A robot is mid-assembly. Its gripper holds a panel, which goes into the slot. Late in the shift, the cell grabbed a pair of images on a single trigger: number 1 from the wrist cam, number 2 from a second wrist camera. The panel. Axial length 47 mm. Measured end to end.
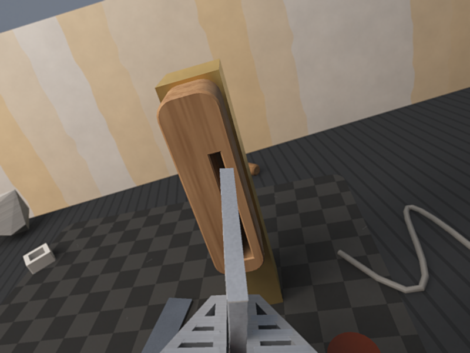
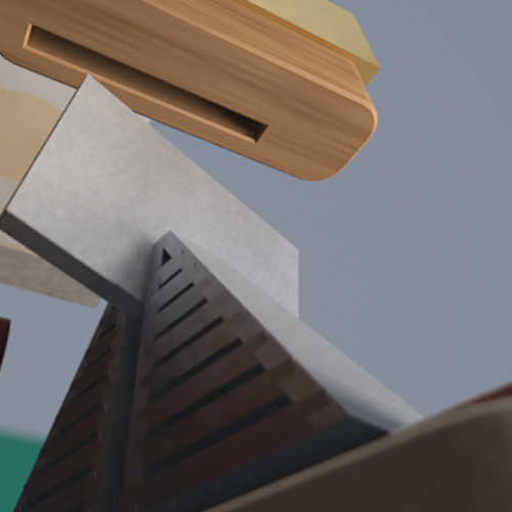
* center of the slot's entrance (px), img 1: [233, 211]
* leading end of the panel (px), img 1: [228, 230]
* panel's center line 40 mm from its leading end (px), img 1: [236, 335]
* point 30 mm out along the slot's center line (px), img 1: [234, 253]
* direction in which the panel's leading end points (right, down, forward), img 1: [-0.06, -0.63, 0.77]
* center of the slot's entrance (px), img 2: [152, 88]
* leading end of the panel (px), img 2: [196, 175]
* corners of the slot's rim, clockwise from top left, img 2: [31, 26], [265, 126], [254, 141], [25, 46]
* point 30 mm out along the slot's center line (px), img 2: [153, 162]
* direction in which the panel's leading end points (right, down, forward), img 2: [0.18, -0.71, 0.68]
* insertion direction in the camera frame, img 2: [0.00, -0.78, 0.63]
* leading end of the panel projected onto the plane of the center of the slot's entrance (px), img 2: [190, 105]
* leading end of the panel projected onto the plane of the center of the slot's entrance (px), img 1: [227, 193]
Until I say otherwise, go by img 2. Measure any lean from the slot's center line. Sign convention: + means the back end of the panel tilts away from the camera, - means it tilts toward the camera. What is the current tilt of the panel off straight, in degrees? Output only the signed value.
-6
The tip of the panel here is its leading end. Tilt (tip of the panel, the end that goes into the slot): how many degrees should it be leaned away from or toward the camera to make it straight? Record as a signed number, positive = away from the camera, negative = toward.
-6°
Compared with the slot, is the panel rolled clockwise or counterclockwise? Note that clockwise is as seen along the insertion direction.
clockwise
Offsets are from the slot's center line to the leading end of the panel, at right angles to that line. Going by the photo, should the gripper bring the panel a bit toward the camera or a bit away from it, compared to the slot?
A bit toward the camera, 5 mm.
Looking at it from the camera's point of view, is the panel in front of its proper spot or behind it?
behind
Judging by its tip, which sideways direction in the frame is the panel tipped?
Right
